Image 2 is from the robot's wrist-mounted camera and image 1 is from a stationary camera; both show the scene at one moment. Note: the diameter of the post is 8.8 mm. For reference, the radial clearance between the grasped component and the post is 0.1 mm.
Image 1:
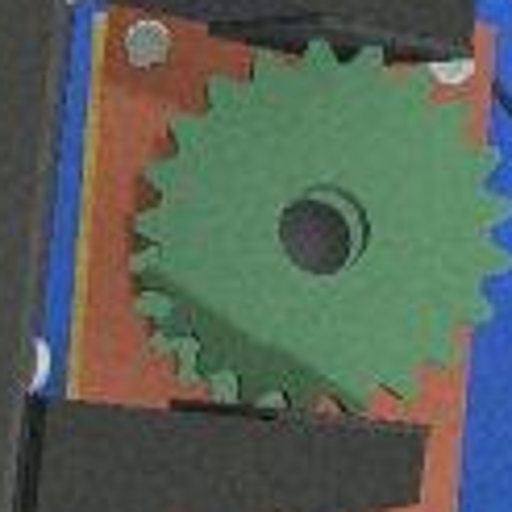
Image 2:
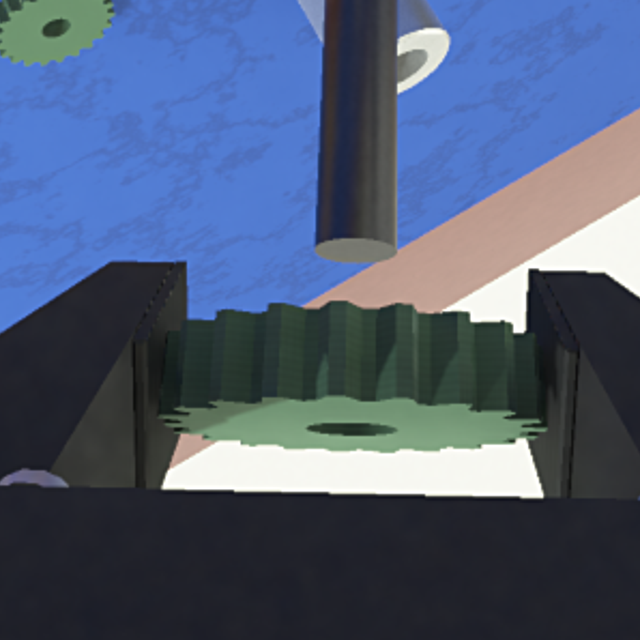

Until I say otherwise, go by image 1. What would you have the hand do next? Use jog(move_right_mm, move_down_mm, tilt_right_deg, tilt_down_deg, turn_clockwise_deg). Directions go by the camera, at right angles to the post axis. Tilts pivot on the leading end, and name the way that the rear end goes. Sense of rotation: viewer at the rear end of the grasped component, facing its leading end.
jog(0.0, 0.0, 0, 0, 0)
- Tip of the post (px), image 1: [310, 241]
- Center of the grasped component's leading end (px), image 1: [318, 234]
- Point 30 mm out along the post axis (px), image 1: [334, 220]
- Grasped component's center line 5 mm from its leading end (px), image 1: [322, 231]
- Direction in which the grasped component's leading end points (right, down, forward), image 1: [0.05, -0.06, 1.00]
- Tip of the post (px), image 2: [355, 251]
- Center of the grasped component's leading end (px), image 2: [353, 348]
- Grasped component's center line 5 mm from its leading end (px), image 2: [352, 400]
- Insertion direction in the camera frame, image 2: [0.02, -0.90, 0.44]
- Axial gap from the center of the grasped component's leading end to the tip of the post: 10.2 mm
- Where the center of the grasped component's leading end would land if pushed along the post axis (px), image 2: [355, 251]
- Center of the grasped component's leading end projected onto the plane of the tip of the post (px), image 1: [310, 241]
